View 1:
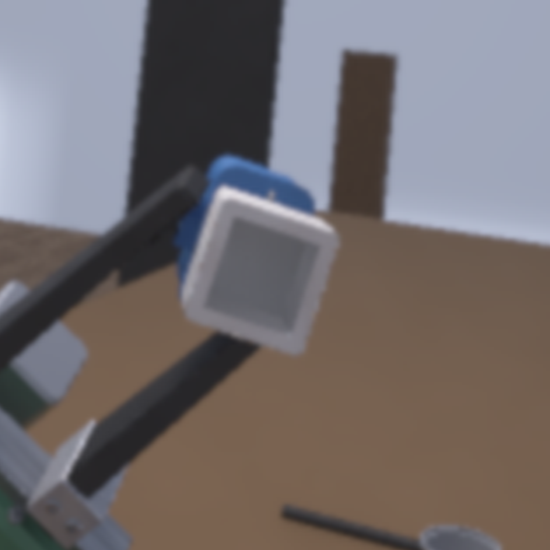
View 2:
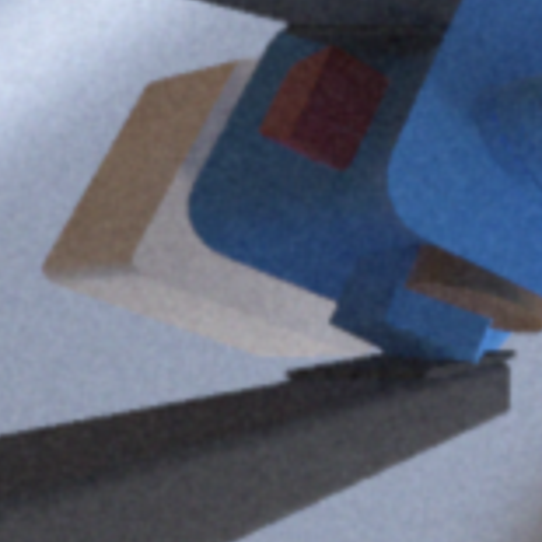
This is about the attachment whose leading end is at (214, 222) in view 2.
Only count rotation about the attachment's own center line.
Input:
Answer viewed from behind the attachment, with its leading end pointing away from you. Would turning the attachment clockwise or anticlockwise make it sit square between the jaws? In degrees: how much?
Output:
Anticlockwise, 26 degrees
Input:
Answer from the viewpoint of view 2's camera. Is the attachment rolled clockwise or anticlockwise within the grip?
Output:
Clockwise
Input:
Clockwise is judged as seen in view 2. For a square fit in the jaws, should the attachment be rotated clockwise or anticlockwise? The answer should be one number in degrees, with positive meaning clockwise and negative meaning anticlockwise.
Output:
-26
